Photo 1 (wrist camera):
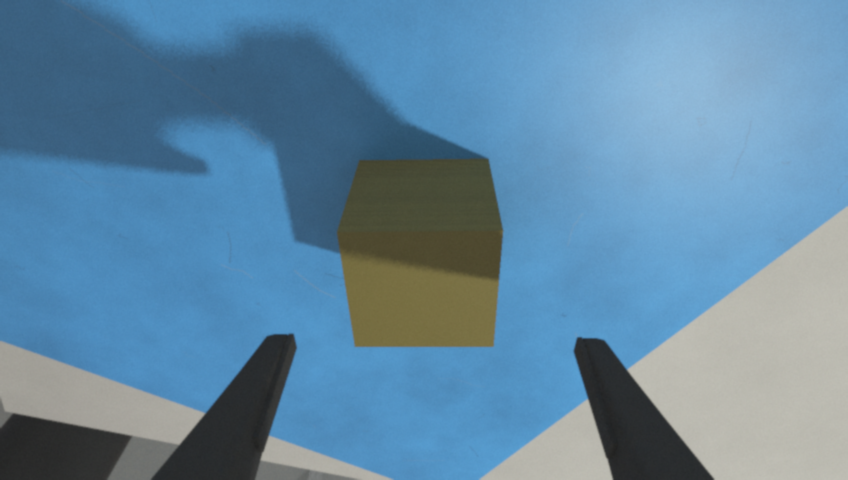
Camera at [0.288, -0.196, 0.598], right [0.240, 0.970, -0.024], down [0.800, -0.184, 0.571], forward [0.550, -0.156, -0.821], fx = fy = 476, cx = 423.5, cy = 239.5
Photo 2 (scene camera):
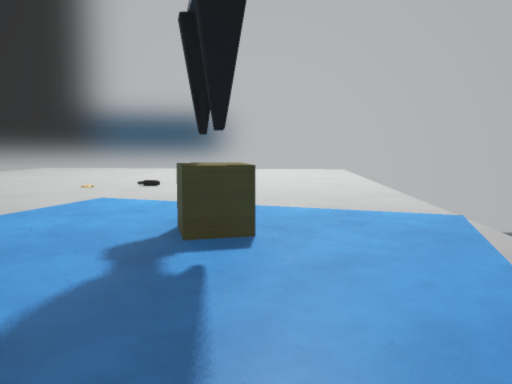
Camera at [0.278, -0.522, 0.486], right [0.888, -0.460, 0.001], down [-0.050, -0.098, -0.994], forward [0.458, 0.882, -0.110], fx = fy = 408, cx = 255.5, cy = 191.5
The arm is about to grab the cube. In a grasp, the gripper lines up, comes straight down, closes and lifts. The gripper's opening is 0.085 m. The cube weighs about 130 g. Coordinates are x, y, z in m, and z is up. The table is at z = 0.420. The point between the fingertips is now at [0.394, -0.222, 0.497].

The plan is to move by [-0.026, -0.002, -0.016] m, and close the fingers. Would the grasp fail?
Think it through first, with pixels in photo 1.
Open fingertips: [270, 241] and [550, 244]
Their height above the table: 0.061 m
Way in: clear.
Between the pads: nothing. They close 0.008 m short of it.
Answer: Yes.

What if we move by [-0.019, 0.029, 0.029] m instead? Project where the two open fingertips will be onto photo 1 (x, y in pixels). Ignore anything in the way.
[349, 361] and [732, 366]

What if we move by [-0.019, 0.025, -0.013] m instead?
[360, 251] and [646, 254]

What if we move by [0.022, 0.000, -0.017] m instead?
[330, 346] and [567, 349]

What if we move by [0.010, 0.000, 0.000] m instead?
[308, 362] and [577, 366]

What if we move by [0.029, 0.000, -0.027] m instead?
[342, 339] and [563, 342]

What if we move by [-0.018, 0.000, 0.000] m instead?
[270, 296] and [570, 299]

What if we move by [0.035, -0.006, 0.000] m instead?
[319, 411] and [564, 415]

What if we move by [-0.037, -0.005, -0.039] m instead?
[267, 179] and [524, 180]
